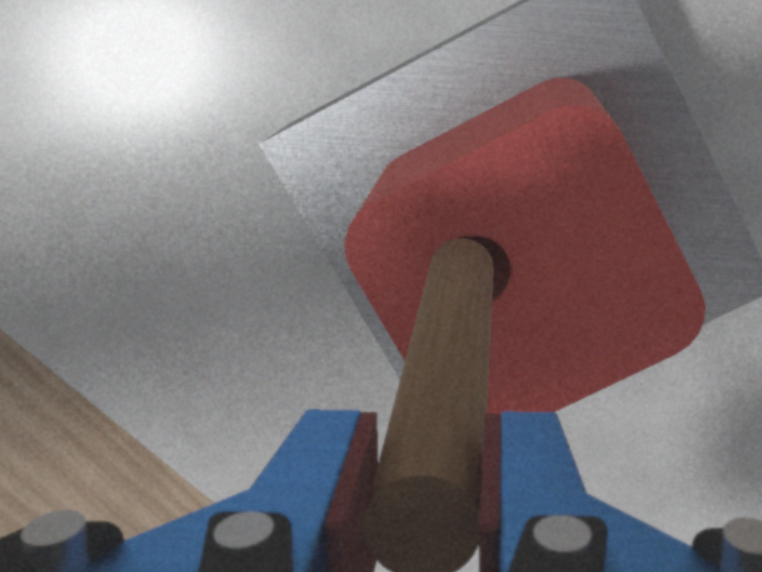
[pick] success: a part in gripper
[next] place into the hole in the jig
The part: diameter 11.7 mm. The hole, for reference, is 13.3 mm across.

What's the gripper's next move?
Shift the part 2.4 mm to the right. Then slide it straight in.

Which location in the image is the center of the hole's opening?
[474, 271]

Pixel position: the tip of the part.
[461, 268]

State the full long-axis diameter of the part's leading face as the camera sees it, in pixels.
63

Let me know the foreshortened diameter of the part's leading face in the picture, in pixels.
60

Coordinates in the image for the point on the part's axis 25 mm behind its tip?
[453, 322]

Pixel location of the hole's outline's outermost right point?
[510, 275]

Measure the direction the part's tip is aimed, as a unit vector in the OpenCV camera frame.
[0.00, -0.21, 0.98]

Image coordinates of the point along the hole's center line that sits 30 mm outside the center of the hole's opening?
[467, 337]

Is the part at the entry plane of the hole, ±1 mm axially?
Yes

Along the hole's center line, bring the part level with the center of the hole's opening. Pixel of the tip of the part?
[461, 268]

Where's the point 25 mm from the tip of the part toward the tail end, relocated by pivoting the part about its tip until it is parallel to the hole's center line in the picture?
[453, 322]

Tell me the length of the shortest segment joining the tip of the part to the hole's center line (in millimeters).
2.5

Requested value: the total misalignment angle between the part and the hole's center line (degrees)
0.0
